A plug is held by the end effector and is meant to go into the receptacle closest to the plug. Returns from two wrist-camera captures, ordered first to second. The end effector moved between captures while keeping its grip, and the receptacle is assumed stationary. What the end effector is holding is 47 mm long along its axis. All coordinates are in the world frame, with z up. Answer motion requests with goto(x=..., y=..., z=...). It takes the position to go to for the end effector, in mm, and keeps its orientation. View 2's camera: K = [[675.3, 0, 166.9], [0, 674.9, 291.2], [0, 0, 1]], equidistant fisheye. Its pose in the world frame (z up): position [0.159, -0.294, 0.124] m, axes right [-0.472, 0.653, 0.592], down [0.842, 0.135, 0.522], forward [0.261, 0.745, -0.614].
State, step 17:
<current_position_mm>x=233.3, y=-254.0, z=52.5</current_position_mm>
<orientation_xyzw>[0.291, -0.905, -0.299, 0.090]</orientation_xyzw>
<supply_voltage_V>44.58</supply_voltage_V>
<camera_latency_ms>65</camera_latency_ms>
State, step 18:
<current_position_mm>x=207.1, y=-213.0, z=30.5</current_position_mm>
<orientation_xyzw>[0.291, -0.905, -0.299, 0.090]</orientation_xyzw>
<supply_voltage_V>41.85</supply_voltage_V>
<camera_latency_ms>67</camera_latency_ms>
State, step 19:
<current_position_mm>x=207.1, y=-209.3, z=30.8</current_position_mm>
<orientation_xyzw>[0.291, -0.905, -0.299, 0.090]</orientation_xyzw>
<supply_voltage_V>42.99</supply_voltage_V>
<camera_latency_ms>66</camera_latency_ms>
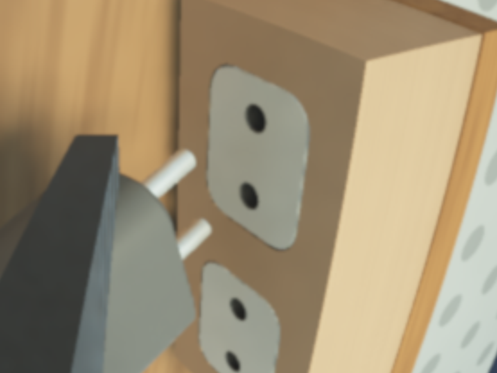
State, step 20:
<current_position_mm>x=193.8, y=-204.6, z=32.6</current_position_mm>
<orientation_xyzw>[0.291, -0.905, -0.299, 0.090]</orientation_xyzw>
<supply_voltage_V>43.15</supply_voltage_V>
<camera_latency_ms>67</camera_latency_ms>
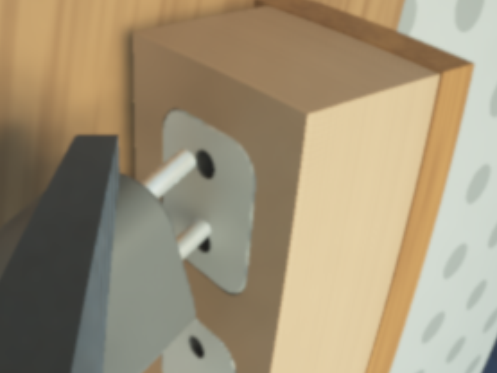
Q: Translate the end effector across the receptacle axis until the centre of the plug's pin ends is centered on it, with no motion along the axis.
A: goto(x=197.7, y=-201.8, z=30.9)
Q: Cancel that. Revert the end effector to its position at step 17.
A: goto(x=233.3, y=-254.0, z=52.5)
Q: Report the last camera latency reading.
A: 67 ms
